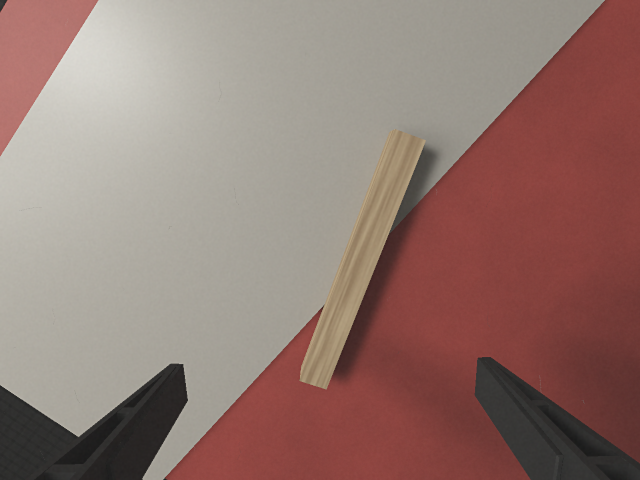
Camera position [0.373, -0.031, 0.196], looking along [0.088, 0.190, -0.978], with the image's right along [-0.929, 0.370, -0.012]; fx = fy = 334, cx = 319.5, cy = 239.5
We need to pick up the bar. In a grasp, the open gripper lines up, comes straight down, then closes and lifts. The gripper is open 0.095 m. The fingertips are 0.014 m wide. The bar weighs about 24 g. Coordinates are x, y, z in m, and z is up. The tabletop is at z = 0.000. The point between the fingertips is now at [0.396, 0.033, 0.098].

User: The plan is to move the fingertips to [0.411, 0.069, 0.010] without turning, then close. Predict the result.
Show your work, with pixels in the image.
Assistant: Open fingertips: [248, 349] and [404, 345]
Their height above the table: 0.010 m
Way in: clear.
The fingers overlap it by 0.005 m from their tips.
Width at the pads: 0.023 m
Once gripped, the pads press on it head-on.
Weight: about 24 g
Center of mass: [356, 266], 0.054 m horizontally from the middle of where it's gripped
The pads can hold that.
Answer: It's held firmly, and lifts cleanly.

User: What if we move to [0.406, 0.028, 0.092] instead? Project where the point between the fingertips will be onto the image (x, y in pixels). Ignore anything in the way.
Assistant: [297, 364]

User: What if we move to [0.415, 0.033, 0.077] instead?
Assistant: [284, 361]

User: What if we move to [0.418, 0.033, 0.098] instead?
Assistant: [268, 400]

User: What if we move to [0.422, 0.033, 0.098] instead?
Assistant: [257, 404]
